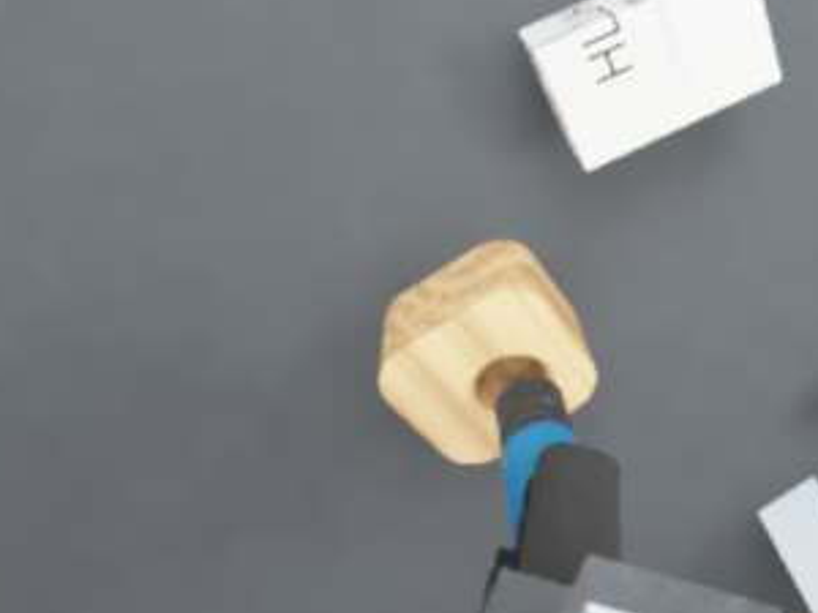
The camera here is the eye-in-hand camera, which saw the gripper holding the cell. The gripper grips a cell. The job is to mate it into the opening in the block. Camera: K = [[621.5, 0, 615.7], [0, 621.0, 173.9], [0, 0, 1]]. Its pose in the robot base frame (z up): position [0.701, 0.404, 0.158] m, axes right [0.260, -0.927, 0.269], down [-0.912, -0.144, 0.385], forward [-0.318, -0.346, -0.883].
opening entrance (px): [512, 389]
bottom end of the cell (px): [529, 403]
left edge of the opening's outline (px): [475, 399]
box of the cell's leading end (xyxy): [494, 375, 562, 429]
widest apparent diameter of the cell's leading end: 70 px
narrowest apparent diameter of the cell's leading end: 52 px
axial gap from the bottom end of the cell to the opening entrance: 3.3 mm
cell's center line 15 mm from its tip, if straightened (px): [538, 446]
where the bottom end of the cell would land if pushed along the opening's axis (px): [527, 394]
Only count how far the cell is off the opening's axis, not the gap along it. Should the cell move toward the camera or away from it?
toward
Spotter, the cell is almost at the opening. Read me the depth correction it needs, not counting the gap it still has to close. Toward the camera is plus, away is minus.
+3.1 mm
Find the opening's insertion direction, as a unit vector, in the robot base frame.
[0.00, 0.00, -1.00]
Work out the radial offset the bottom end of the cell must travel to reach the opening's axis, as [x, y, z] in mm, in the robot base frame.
[1.6, 4.6, 0.0]
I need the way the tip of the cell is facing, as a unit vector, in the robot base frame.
[0.00, 0.00, -1.00]
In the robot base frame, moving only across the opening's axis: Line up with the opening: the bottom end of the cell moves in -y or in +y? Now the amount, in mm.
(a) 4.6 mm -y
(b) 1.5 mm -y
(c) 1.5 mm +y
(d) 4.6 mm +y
d
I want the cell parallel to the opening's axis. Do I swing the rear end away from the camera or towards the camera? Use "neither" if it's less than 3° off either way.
neither
